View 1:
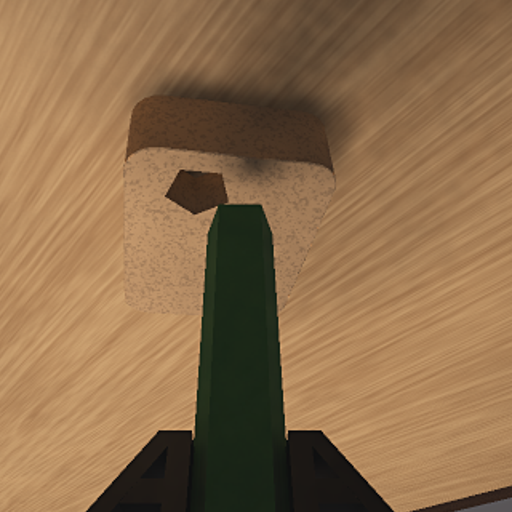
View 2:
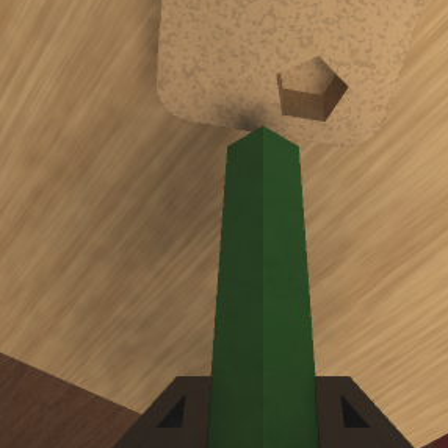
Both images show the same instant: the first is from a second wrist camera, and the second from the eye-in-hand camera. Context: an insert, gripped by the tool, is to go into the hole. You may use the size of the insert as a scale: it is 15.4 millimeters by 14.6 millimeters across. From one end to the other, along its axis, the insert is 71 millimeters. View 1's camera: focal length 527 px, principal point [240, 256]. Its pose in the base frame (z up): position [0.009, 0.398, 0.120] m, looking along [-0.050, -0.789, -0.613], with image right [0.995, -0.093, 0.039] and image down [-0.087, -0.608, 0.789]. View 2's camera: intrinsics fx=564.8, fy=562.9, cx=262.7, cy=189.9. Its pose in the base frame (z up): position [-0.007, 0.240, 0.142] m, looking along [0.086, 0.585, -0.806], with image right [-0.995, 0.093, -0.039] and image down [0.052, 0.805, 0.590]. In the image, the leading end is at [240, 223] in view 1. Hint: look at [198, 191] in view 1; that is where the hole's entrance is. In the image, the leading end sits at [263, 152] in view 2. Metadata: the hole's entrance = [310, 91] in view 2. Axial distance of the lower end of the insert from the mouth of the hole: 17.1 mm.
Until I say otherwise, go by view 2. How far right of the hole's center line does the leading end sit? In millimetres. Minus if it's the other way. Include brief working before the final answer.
Leading end at [263, 152], hole at [310, 91]
Gap along the axis ≈ 17.1 mm
Pushed straight in, it lands at [265, 114]
Its miss has a component of 44.1 px left
Scale that way ≈ 4.2 px/mm
Offset = 44.1 / 4.2 = 10.5 mm
Answer: -10.5
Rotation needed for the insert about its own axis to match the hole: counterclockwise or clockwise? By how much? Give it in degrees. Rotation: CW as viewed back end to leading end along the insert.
Clockwise, 9 degrees
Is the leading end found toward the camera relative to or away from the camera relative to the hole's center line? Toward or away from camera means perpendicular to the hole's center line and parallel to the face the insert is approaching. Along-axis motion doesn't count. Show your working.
View 2: leading end at [263, 152], hole at [310, 91]
View 1: leading end at [240, 223], hole at [198, 191]
Let g be the gap along the axis, d the offset away from view 2's camera, and s the offset to the right in view 2
s ≈ -10.5 mm
In view 2 it looks 12.3 mm out along the axis: 0.44 g + 0.89 d + 0.08 s = 12.3
In view 1 it looks 7.1 mm out along the axis: 0.71 g - 0.7 d + 0.06 s = 7.1
Solving: g = 17.1 mm, d = 6.3 mm
Answer: Away
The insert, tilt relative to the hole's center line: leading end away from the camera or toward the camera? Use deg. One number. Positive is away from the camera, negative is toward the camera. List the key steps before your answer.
If it were straight, the insert would be seen about 32° from end-on
It's seen about 40° from end-on
Its back end leans 40 - 32 = 8° away from the camera, so its leading end points toward the camera
Answer: -8
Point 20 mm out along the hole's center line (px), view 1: [197, 251]
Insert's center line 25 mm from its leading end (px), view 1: [240, 304]
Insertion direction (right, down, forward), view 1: [-0.04, -0.79, 0.61]
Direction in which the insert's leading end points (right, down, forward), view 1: [0.00, -0.70, 0.72]
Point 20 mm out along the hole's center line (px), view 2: [312, 134]
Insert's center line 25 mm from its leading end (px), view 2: [263, 239]
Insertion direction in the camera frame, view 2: [0.04, -0.59, 0.81]
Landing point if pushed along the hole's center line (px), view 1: [237, 172]
